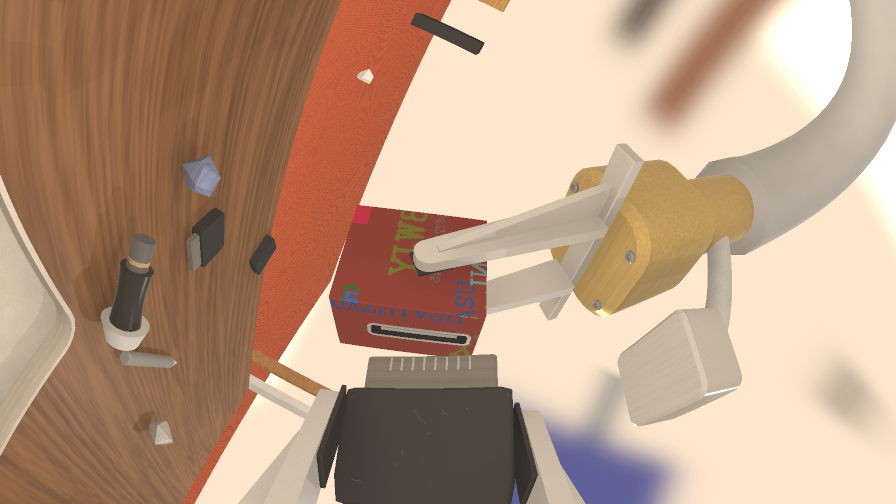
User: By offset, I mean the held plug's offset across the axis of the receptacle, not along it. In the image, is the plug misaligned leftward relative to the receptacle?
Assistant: No
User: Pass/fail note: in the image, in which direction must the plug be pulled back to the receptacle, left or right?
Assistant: Left
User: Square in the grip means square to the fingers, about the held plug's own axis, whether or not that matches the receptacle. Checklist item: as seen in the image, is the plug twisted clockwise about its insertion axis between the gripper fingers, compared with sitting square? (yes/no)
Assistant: No
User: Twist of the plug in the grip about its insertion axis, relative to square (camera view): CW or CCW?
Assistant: CCW
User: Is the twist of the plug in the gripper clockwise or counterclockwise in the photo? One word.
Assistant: counterclockwise
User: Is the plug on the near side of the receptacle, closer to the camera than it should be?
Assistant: Yes
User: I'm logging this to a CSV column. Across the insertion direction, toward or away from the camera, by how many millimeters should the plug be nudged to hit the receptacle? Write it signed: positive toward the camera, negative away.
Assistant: -27.3
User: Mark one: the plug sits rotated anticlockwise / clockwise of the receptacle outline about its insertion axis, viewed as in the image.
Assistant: anticlockwise
